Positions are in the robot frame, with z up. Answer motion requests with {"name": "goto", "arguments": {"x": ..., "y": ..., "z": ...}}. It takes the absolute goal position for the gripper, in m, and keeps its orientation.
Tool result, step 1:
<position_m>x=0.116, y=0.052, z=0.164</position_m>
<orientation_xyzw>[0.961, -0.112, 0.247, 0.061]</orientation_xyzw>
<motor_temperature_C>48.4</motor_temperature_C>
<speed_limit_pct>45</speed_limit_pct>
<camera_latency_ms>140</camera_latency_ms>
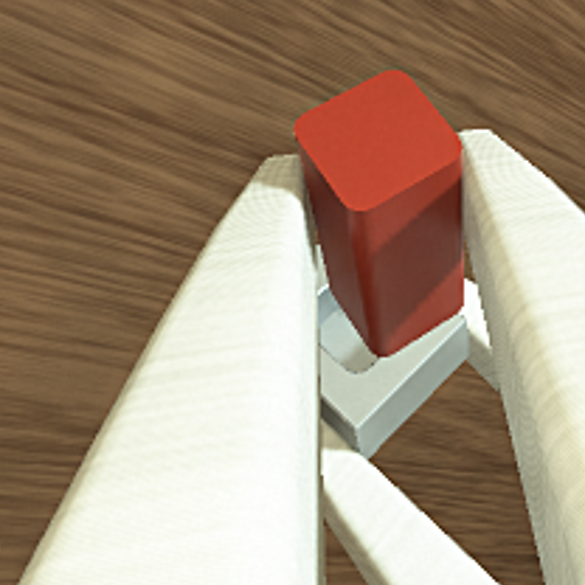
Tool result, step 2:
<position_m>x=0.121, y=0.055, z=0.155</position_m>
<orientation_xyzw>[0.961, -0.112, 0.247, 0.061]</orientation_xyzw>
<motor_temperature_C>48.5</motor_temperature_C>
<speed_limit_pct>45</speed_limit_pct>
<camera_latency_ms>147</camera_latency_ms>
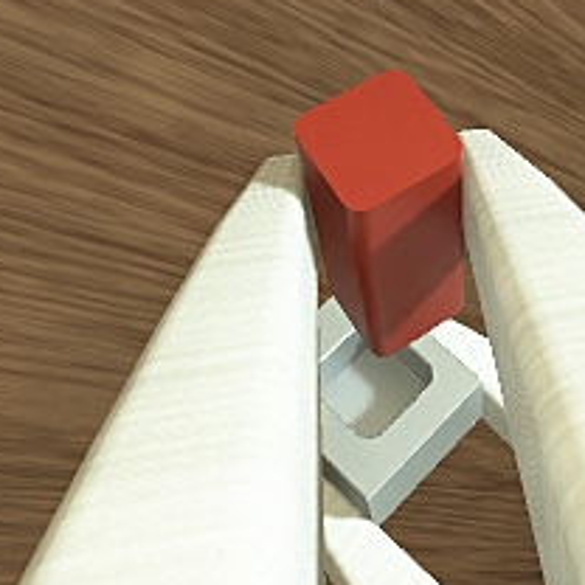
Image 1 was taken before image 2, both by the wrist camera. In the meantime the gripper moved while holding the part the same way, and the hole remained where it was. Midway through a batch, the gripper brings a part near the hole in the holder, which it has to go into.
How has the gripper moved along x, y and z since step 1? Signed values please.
x=0.005, y=0.003, z=-0.009

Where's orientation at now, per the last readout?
[0.961, -0.112, 0.247, 0.061]
